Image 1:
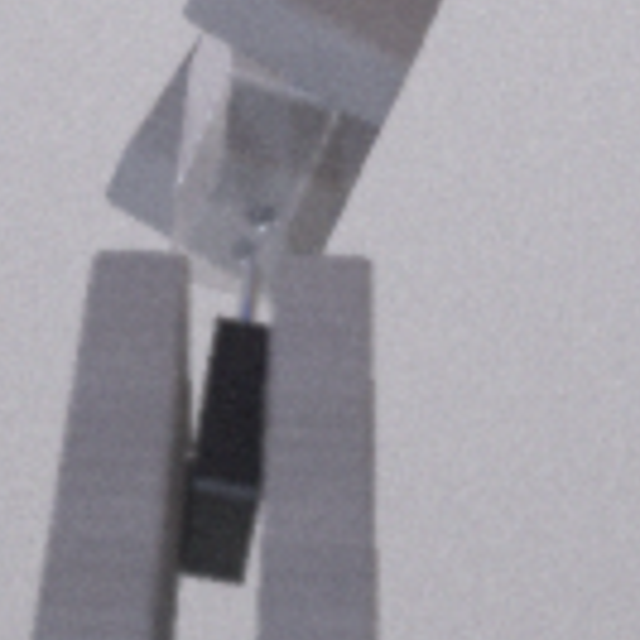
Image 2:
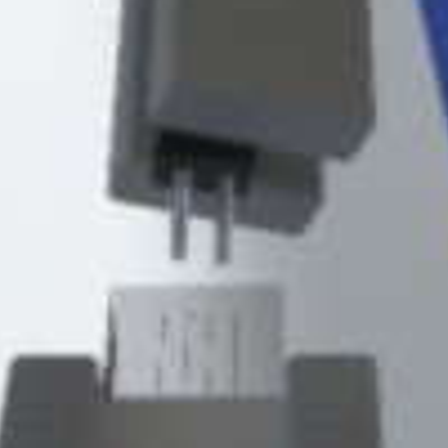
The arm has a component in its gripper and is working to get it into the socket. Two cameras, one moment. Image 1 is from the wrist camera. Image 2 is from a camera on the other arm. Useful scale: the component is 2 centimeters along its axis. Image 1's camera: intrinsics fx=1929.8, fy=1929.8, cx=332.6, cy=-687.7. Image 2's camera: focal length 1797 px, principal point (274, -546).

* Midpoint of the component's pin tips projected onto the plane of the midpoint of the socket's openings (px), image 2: (198, 313)
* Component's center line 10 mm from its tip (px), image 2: (204, 146)
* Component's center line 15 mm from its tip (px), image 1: (227, 460)
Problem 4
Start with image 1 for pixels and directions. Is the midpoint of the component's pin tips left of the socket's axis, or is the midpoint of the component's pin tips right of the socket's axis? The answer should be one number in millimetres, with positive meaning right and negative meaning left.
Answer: 0
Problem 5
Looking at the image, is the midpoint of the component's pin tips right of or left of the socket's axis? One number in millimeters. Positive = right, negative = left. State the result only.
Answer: 0
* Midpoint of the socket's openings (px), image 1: (253, 234)
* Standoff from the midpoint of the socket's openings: 4 mm
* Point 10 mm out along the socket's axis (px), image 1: (247, 346)
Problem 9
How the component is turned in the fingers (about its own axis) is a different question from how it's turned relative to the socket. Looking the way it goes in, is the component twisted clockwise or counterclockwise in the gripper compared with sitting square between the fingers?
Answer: It's twisted clockwise in the gripper.
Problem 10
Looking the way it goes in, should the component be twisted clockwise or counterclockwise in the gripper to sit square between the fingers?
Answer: It should be twisted counterclockwise in the gripper.
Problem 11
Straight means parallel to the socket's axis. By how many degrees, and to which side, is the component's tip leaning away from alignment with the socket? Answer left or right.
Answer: 3.2 degrees, right
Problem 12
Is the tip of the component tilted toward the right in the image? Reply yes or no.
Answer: yes
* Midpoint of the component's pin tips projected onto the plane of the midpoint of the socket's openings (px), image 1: (253, 235)
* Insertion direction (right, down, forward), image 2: [0.00, 0.60, -0.80]
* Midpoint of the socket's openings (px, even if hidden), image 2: (199, 313)
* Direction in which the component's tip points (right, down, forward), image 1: [0.06, -0.30, 0.95]
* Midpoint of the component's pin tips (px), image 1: (250, 280)
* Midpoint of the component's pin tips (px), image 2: (200, 259)
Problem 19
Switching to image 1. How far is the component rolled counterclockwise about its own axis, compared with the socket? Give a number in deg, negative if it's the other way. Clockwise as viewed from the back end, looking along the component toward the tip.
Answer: 11.2
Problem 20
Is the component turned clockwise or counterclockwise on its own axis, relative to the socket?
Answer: Counterclockwise
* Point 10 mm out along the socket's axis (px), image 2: (203, 190)
